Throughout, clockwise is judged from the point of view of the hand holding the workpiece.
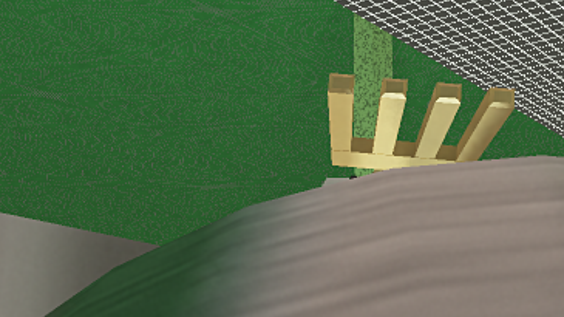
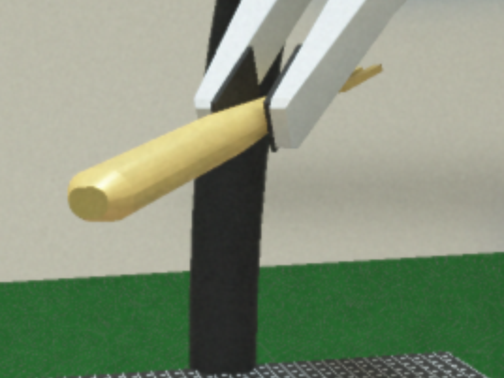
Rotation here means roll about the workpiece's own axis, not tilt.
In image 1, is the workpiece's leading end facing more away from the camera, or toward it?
Away
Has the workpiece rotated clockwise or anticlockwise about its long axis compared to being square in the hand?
Clockwise
